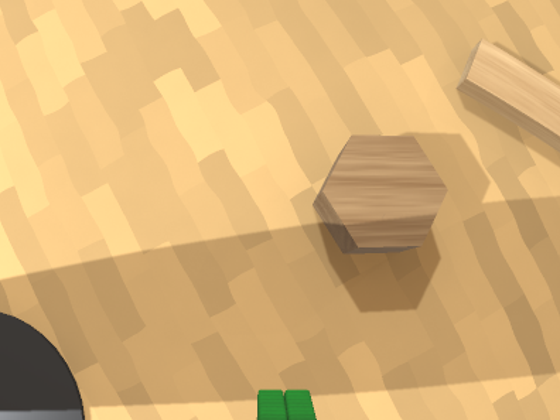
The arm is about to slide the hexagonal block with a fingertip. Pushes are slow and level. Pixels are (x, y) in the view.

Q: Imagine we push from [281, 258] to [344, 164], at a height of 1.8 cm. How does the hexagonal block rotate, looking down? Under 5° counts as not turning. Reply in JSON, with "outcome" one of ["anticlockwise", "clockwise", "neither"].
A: {"outcome": "clockwise"}
